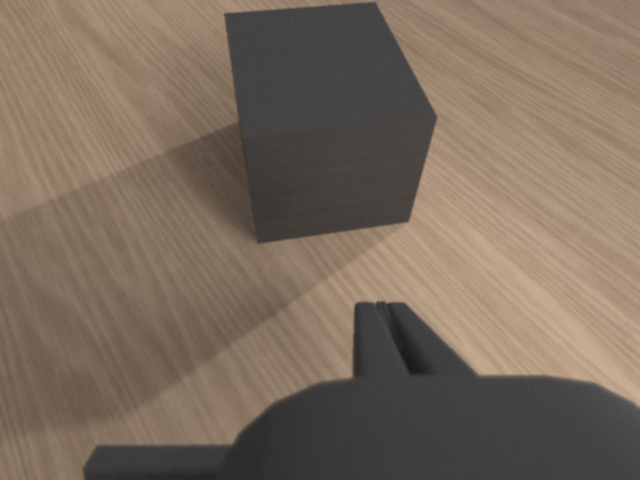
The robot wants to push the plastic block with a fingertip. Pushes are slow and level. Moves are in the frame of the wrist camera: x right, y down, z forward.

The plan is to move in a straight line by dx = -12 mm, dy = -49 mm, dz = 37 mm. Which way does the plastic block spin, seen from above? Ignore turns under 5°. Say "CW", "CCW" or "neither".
neither
